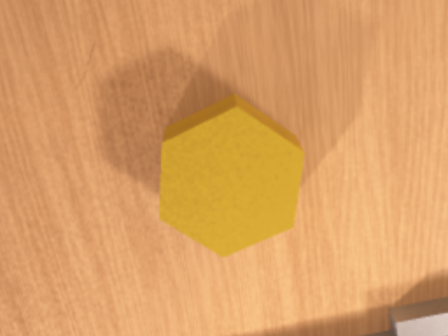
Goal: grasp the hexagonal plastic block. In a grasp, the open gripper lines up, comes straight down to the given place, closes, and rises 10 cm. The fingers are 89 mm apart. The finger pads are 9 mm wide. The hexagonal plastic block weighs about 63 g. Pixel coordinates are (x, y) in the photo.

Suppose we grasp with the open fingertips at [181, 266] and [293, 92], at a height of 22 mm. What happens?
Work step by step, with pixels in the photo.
Way in: clear.
The fingers overlap it by 3 mm from their tips.
Width at the pads: 57 mm
Once gripped, the pads press on it head-on.
Weight: about 63 g
Center of mass: [228, 176], 2 mm horizontally from the middle of where it's gripped
The pads can hold that.
Answer: It's held firmly, and lifts cleanly.
